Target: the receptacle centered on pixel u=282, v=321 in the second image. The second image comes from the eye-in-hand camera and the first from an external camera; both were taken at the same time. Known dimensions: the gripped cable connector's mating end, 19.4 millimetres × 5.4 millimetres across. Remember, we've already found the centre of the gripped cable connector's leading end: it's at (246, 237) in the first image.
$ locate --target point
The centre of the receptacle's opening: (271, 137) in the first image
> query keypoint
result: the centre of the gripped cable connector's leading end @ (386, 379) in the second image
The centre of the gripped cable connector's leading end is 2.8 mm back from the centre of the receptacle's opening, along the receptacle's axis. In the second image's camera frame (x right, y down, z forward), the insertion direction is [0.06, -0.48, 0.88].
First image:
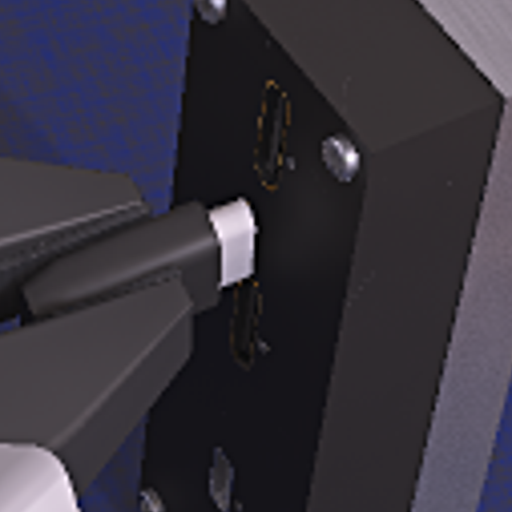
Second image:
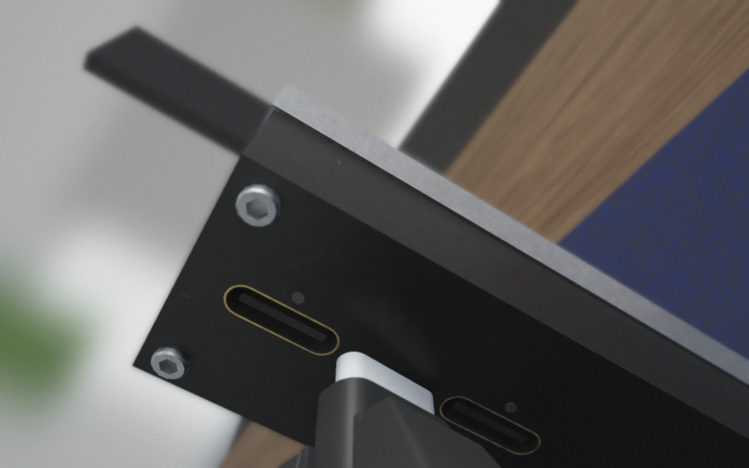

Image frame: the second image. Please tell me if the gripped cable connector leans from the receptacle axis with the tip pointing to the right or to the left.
Left
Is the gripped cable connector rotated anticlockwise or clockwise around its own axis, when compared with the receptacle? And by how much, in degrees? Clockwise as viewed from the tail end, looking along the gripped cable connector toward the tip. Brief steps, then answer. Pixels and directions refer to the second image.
Across its tip, its midline runs from (341, 354) to (427, 402)
Matched to the receptacle, that would run from (334, 361) to (434, 396)
So it's rolled about 12° clockwise
So: Clockwise, 12 degrees
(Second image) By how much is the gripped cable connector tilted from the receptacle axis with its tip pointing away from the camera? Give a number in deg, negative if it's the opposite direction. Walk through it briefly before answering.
If it were straight, the gripped cable connector would be seen about 43° from end-on
It's seen about 54° from end-on
Its tail end leans 54 - 43 = 11° further from the camera, so its tip points nearer to the camera
So: -11
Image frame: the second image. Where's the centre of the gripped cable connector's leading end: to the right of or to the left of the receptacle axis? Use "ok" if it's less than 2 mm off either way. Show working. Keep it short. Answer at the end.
Tip at (386, 379), receptacle at (282, 321)
Gap along the axis ≈ 2.8 mm
Pushed straight in, it lands at (386, 367)
Its miss has a component of 111.2 px to the right
Scale that way ≈ 6.11 px/mm
Offset = 111.2 / 6.11 = 18.2 mm
So: Right
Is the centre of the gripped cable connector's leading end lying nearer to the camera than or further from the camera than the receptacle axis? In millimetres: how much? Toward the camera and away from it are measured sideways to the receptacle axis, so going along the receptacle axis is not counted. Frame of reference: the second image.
Further, 5.8 mm
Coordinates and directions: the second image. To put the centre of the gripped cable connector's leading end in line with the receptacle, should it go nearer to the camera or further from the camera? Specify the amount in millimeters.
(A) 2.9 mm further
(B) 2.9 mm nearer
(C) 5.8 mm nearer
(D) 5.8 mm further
C
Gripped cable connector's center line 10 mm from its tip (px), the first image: (184, 261)
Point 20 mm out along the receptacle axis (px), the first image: (152, 186)
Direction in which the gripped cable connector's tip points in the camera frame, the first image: [0.93, -0.37, 0.00]
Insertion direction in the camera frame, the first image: [0.90, -0.39, 0.20]
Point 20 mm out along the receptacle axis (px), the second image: (251, 415)
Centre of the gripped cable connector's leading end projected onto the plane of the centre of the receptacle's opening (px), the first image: (262, 230)
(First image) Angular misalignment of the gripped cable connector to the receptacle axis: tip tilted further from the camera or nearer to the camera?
Nearer
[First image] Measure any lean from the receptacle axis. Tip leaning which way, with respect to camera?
Toward the camera.
